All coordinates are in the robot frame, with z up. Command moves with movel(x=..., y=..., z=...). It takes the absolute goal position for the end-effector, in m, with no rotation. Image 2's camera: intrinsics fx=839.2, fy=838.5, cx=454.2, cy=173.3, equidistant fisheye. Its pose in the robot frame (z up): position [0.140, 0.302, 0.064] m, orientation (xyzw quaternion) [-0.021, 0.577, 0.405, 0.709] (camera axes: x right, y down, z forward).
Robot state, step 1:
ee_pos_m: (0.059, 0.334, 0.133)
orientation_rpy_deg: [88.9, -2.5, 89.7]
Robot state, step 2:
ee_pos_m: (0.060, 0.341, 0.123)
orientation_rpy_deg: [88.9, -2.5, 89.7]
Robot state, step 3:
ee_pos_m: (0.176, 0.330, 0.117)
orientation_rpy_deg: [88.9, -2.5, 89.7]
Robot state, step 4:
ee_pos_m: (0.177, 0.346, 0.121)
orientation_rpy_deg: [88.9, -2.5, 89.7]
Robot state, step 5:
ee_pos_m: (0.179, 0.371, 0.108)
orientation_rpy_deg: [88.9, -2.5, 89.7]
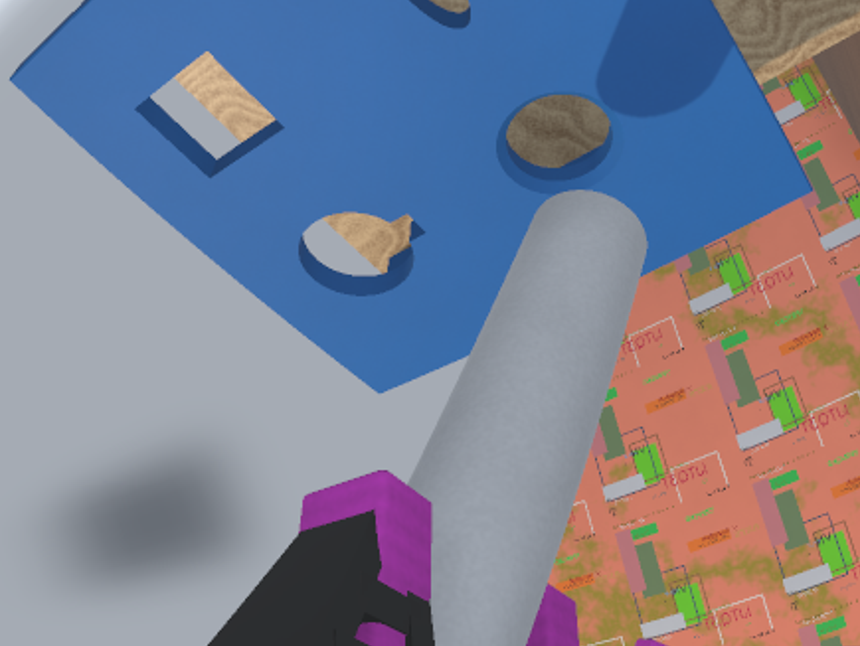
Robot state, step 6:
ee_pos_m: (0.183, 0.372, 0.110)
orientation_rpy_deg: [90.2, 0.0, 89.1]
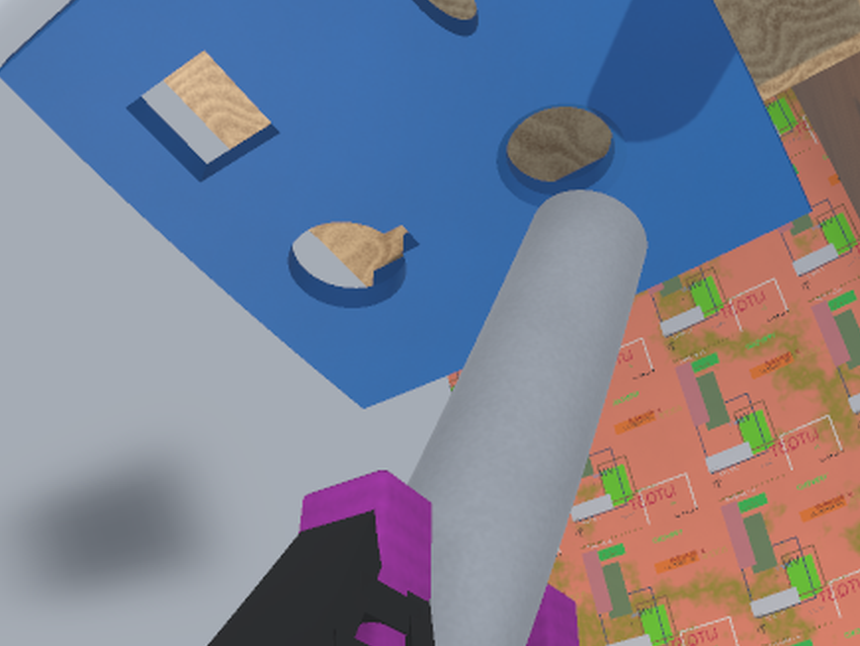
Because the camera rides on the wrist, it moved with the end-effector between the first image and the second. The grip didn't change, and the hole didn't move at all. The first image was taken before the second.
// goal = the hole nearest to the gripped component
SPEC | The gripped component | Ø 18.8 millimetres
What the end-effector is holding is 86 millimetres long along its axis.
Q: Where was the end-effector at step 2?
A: (0.060, 0.341, 0.123)
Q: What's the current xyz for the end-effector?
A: (0.183, 0.372, 0.110)
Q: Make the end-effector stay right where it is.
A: movel(x=0.183, y=0.372, z=0.110)
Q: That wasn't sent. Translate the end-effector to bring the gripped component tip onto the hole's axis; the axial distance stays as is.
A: movel(x=0.183, y=0.372, z=0.112)
